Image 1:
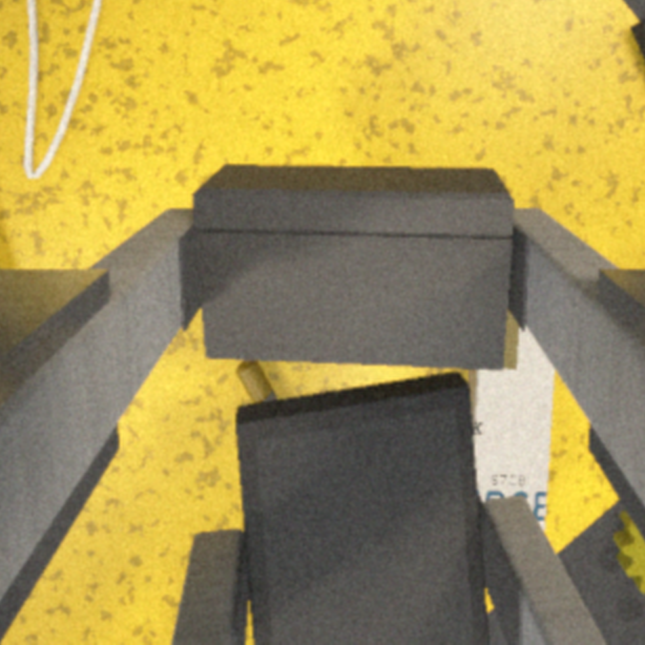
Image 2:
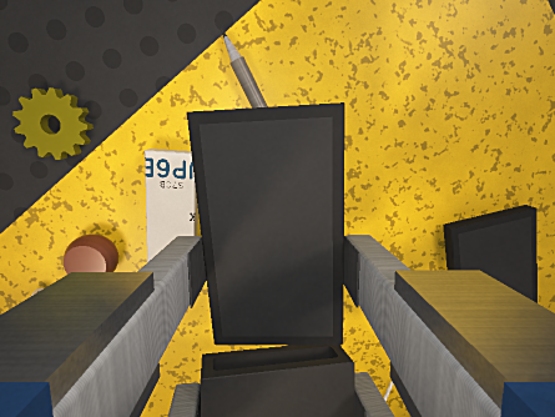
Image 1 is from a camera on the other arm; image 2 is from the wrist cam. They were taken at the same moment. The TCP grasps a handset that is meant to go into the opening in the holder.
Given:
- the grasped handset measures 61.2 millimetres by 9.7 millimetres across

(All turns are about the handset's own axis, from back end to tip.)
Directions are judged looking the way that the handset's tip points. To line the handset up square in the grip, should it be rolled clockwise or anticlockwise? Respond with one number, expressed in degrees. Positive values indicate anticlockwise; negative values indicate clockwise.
3
